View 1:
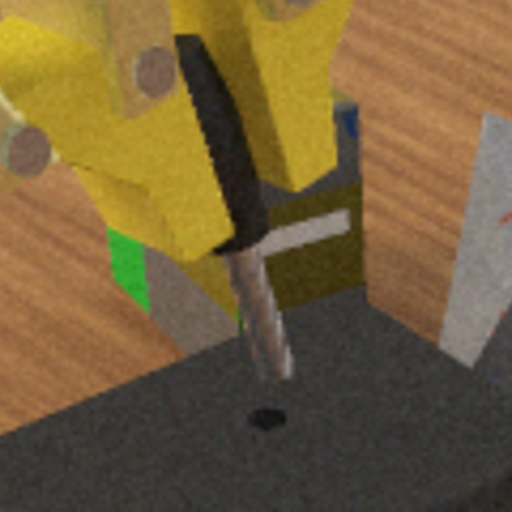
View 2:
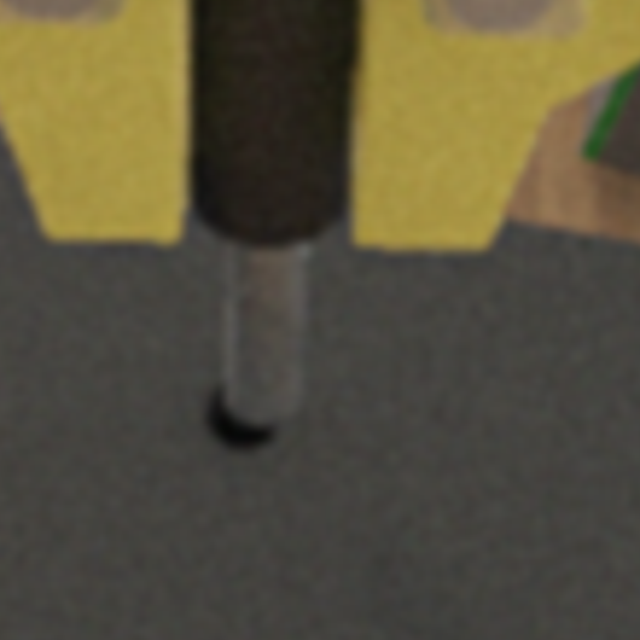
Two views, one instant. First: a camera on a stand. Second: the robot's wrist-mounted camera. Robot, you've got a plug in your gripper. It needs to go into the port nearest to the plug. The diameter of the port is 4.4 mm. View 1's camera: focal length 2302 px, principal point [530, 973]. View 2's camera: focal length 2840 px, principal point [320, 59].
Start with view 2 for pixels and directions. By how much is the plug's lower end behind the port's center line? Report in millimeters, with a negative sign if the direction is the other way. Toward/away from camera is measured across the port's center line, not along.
-2.3
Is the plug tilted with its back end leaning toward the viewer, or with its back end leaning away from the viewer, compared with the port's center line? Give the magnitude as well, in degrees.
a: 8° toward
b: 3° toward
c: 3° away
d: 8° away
c
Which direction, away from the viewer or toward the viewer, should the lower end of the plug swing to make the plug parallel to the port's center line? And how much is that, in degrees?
3° away
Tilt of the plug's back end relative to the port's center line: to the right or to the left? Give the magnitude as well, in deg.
11° left
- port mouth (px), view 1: [268, 419]
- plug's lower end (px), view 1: [279, 377]
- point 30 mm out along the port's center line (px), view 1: [248, 167]
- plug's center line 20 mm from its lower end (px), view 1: [228, 215]
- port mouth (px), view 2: [241, 416]
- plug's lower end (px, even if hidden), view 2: [263, 399]
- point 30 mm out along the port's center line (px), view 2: [355, 115]
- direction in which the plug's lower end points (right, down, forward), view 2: [-0.03, 0.67, 0.74]
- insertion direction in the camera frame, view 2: [-0.20, 0.58, 0.79]
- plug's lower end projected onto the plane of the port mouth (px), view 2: [241, 456]
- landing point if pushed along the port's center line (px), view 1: [282, 428]
